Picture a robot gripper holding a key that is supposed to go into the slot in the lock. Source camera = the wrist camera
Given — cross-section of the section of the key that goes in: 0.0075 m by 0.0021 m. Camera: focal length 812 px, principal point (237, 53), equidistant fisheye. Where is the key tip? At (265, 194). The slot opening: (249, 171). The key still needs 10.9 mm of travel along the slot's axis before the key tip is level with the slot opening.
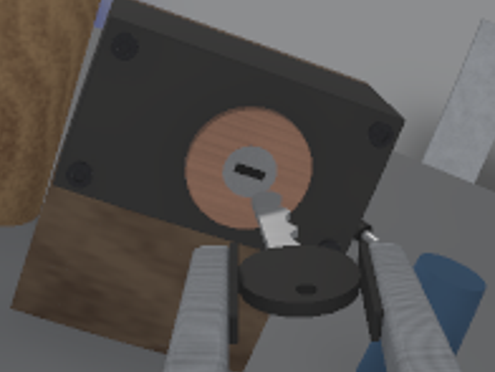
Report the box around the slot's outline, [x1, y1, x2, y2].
[233, 162, 266, 181]

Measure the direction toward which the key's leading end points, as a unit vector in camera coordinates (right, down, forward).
[-0.12, -0.22, 0.97]

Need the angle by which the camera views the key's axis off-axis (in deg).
24°

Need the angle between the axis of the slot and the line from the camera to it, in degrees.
22°

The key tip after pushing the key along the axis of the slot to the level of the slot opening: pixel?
(258, 178)

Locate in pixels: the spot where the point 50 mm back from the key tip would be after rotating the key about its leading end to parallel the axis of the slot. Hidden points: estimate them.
(307, 300)

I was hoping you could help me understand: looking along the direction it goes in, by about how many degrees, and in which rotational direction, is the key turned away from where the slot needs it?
22° counterclockwise

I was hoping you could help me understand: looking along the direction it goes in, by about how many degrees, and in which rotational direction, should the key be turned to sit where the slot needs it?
22° clockwise

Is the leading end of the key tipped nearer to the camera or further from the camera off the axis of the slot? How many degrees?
0°

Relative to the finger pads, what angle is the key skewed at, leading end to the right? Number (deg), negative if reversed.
-7

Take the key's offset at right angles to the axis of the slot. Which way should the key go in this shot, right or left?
It should go left.

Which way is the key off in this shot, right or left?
It's off to the right.

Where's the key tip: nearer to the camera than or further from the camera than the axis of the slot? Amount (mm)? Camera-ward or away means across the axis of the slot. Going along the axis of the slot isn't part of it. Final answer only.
Further, 2.4 mm

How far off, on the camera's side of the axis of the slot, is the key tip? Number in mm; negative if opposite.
-2.4

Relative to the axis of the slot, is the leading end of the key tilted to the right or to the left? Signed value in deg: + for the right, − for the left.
0
